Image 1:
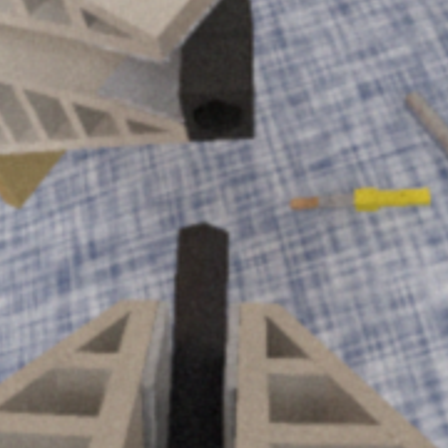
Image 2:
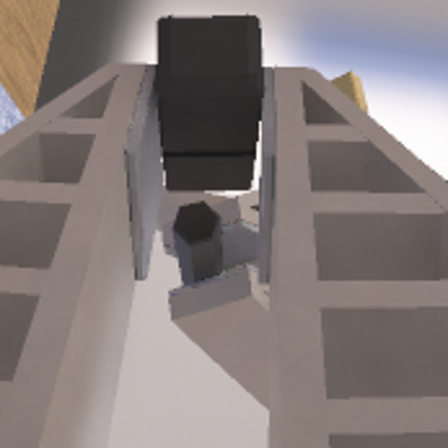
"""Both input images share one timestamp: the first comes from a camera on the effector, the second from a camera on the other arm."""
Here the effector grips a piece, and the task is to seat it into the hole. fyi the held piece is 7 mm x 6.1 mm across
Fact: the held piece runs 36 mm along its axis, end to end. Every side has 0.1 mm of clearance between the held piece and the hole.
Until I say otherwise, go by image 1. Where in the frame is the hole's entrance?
(217, 117)
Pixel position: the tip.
(202, 235)
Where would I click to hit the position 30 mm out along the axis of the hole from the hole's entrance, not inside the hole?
(213, 324)
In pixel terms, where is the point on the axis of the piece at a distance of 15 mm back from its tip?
(198, 347)
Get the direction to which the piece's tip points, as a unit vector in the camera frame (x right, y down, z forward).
[0.03, -0.88, 0.47]
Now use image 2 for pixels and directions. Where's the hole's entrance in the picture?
(208, 156)
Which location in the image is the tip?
(196, 221)
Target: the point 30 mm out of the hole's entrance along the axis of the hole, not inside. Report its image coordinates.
(207, 240)
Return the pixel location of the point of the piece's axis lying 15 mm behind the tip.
(200, 255)
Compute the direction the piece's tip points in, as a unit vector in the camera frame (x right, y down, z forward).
[0.00, -0.53, -0.85]
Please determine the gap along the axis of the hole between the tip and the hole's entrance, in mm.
17.3
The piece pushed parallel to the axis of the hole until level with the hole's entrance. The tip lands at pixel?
(195, 170)
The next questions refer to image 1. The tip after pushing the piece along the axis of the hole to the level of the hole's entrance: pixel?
(205, 125)
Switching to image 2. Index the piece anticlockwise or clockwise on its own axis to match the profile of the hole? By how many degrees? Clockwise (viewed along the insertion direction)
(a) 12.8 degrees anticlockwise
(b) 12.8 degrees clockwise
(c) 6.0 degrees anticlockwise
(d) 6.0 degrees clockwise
a
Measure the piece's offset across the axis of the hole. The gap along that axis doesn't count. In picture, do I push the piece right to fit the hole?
Yes
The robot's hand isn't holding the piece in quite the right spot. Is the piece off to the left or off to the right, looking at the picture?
It's off to the left.
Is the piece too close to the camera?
Yes.
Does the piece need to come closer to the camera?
No.
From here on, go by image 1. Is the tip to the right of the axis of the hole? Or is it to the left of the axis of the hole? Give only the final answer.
left
